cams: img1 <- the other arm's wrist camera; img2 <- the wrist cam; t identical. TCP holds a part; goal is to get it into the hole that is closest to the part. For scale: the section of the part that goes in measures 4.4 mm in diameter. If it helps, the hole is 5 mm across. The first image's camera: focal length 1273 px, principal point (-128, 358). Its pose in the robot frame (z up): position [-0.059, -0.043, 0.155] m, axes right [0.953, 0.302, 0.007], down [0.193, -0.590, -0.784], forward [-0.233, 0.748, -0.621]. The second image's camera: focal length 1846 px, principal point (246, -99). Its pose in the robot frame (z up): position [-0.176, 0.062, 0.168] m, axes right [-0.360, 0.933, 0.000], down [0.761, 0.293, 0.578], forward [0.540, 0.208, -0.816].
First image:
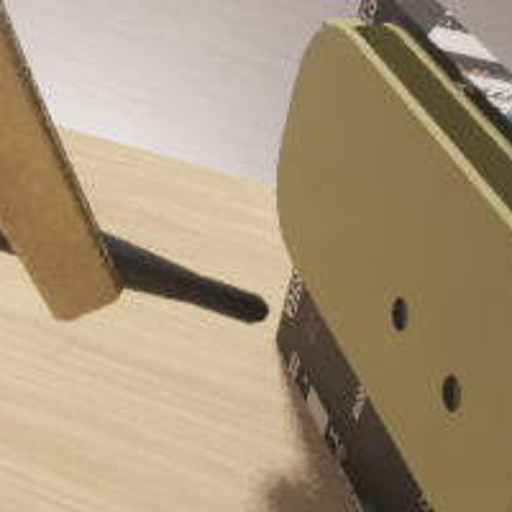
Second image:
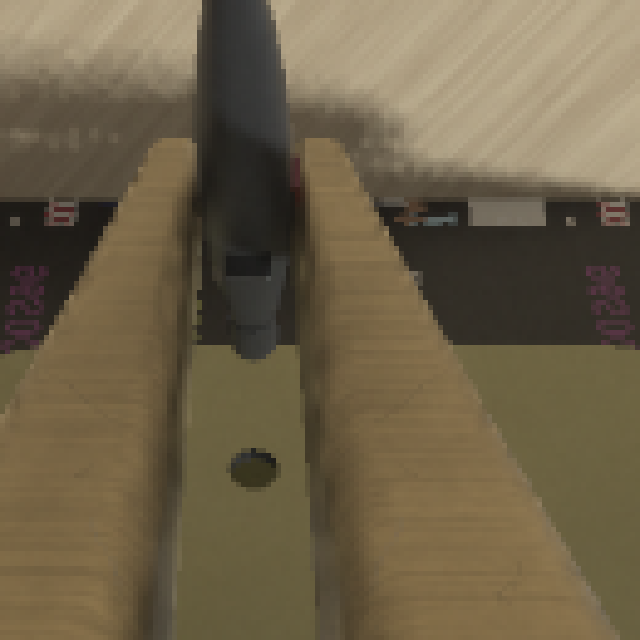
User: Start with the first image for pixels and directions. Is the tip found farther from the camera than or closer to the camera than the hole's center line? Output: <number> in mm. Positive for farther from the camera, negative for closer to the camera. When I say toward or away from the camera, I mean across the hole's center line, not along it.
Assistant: -0.7
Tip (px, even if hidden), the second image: (254, 344)
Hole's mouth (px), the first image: (400, 314)
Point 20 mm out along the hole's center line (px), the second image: (254, 335)
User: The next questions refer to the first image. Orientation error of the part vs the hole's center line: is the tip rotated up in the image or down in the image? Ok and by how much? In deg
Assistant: Down, 18°
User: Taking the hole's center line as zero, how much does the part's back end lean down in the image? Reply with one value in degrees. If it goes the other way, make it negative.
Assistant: -18
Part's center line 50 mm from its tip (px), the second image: (242, 128)
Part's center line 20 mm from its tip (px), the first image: (144, 271)
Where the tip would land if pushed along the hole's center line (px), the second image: (253, 477)
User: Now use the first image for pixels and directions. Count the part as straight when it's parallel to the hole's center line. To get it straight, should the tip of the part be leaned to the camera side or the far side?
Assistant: Lean it 16° to the camera side.
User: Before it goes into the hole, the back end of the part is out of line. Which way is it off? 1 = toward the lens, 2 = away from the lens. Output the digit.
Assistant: 1
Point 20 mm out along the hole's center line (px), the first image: (262, 318)
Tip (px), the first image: (263, 313)
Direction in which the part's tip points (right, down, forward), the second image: [0.02, 0.52, 0.86]
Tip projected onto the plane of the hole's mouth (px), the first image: (402, 308)
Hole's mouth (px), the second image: (254, 469)
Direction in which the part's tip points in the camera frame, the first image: [0.91, 0.27, 0.31]
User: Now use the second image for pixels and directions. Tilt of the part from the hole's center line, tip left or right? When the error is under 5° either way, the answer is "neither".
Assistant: neither
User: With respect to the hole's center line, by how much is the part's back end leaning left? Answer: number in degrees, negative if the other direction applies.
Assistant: 1
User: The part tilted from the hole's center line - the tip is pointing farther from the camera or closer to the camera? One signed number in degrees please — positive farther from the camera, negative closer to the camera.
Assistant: 24
